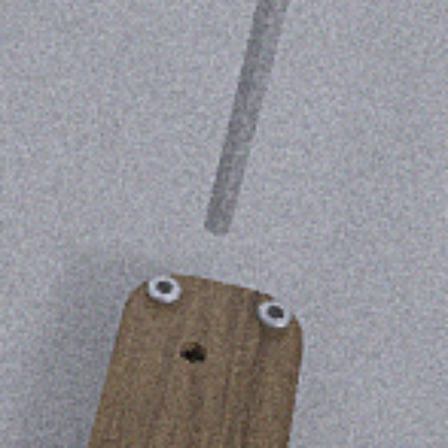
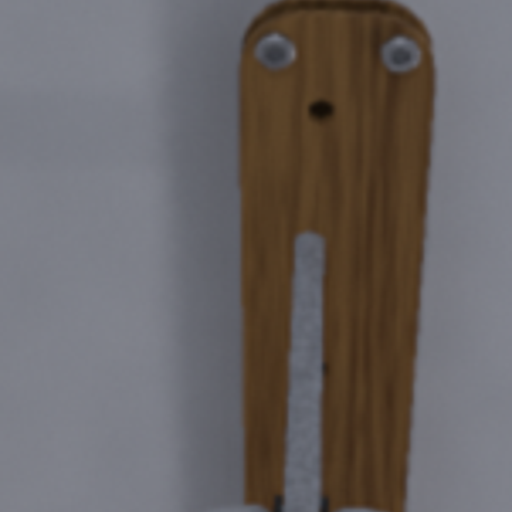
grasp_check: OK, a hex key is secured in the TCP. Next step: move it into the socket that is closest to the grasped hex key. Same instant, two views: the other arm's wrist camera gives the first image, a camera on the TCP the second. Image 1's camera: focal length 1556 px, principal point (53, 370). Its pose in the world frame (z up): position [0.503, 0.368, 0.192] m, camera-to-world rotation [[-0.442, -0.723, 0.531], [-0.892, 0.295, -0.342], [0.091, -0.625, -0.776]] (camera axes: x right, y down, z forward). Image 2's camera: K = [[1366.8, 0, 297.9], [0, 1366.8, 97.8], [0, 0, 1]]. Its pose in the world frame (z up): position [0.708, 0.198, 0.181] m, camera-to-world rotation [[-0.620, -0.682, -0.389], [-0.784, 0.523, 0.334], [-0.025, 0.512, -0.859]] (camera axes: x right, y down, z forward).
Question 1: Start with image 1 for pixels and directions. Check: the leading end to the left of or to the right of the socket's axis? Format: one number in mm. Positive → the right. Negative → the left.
-1.2
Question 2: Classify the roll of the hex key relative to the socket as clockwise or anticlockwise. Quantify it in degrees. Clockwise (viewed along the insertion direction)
Unclear from this view: probably between 28.0° clockwise and 6.0° anticlockwise. I'd look again from closer, or from another side.
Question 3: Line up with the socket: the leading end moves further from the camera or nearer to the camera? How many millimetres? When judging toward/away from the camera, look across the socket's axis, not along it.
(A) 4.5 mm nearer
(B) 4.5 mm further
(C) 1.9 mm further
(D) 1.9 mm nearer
C
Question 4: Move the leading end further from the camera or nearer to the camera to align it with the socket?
Further
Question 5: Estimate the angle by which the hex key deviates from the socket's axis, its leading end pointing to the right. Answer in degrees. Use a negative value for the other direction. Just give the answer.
0.0
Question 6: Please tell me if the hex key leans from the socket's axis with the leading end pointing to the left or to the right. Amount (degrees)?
0.0°
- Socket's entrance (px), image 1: (193, 352)
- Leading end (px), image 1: (217, 226)
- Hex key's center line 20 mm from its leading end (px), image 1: (243, 120)
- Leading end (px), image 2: (309, 242)
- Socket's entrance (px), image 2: (321, 112)
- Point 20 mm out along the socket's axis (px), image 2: (319, 188)
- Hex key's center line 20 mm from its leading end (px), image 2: (306, 344)
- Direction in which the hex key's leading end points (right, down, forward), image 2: [0.02, -0.51, 0.86]
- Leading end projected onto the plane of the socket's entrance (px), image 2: (312, 122)
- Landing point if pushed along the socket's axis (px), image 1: (184, 359)
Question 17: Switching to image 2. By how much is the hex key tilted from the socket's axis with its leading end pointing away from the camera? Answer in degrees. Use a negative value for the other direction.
0.0
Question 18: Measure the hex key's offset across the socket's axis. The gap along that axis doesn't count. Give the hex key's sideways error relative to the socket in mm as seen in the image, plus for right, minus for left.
-1.2 mm
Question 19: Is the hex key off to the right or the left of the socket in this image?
The left
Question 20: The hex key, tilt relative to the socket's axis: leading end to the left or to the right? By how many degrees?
0.0°
